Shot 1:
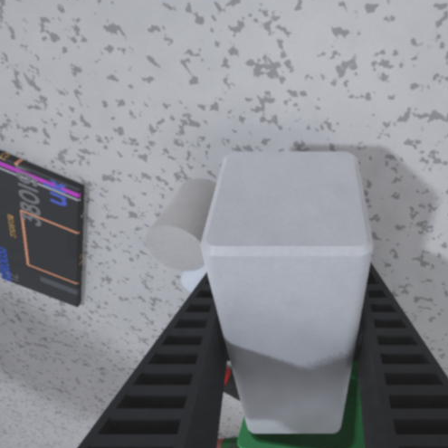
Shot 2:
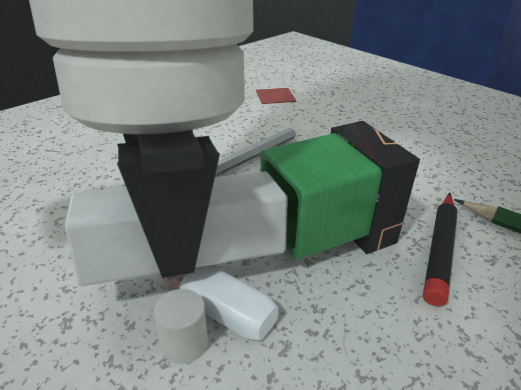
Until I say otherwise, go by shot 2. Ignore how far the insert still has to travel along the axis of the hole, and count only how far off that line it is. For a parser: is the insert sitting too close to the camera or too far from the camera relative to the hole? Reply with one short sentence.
It is too close to the camera.
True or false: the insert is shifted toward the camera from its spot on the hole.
True
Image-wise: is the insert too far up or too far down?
Too far down
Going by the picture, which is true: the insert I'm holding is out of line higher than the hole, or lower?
lower
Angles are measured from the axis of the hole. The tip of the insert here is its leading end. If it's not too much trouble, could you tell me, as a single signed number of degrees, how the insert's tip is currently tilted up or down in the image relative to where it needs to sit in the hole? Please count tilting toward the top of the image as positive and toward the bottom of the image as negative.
-8°
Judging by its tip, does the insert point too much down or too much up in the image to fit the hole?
down
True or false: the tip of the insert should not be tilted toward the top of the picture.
False
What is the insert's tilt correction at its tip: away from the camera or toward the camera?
The tip needs 5° away from the camera.
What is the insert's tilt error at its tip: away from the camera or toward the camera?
The tip is off by 5° toward the camera.
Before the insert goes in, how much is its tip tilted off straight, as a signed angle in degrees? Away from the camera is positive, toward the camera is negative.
-5°
